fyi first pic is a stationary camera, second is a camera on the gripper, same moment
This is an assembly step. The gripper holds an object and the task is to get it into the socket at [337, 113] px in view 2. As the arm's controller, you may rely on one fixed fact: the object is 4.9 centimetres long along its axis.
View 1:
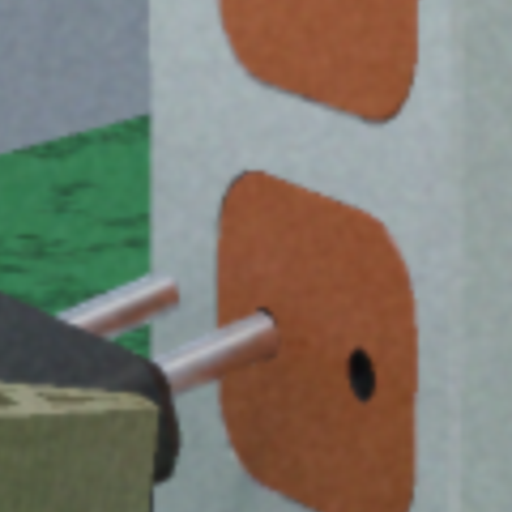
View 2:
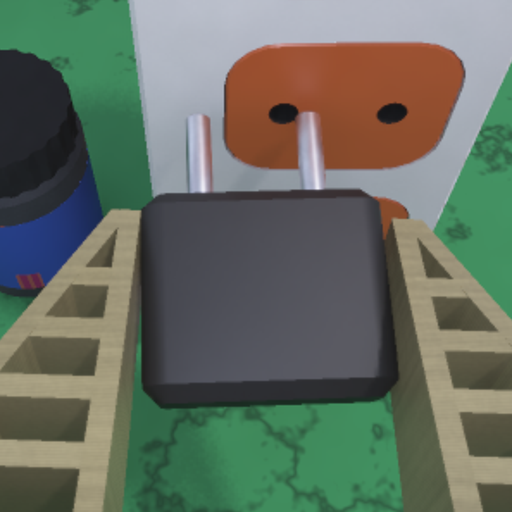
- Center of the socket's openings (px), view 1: (312, 354)
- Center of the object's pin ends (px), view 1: (221, 309)
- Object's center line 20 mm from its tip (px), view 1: (49, 384)
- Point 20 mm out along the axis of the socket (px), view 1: (128, 378)
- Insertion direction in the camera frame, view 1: [0.88, -0.13, 0.46]
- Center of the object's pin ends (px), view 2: (252, 116)
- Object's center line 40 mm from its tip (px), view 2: (266, 345)
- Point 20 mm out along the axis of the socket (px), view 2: (348, 206)
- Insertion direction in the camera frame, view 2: [0.01, -0.85, 0.53]
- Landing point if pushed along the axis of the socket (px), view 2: (252, 108)
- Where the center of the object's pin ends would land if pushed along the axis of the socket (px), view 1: (238, 307)

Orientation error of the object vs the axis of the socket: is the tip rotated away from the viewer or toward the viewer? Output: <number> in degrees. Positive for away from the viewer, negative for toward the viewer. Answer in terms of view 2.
-14.7

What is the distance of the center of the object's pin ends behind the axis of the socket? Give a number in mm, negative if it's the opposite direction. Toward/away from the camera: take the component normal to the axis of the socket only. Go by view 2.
-4

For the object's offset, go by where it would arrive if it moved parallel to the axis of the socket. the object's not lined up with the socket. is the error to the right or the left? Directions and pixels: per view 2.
to the left

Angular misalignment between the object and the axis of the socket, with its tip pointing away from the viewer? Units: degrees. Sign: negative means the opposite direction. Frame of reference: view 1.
-1.6
